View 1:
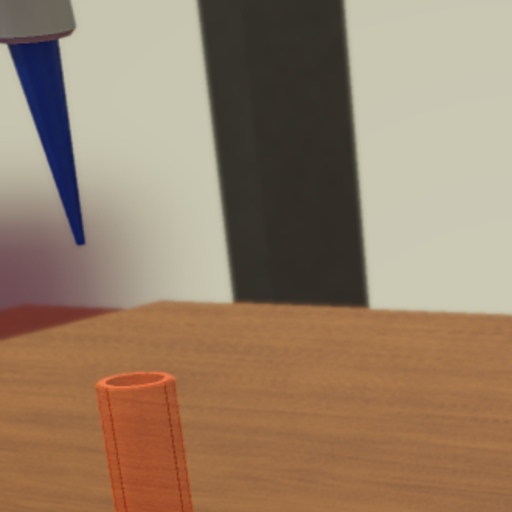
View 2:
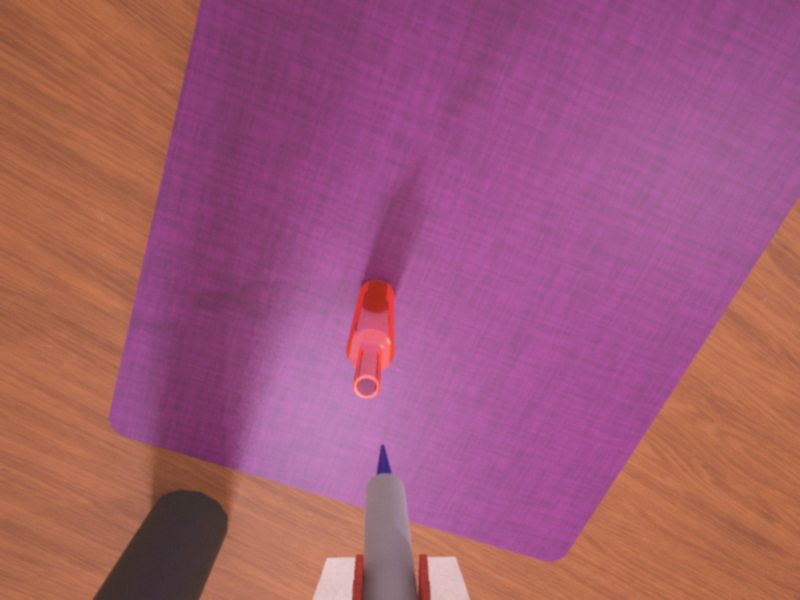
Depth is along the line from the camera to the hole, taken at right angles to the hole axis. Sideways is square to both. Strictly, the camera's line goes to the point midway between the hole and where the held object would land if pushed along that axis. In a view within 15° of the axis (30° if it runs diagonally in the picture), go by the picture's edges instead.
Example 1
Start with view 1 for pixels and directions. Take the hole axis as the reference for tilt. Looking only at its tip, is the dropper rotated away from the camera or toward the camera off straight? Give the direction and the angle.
Away from the camera, 9°

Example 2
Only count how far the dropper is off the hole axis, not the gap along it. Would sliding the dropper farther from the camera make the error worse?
Yes

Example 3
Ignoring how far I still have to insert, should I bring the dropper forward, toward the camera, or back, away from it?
I should bring it forward.

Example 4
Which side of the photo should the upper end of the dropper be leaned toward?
The right.

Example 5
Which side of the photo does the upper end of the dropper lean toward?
The left.

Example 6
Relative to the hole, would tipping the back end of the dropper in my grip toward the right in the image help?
Yes

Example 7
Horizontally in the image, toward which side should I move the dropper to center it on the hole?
The right.
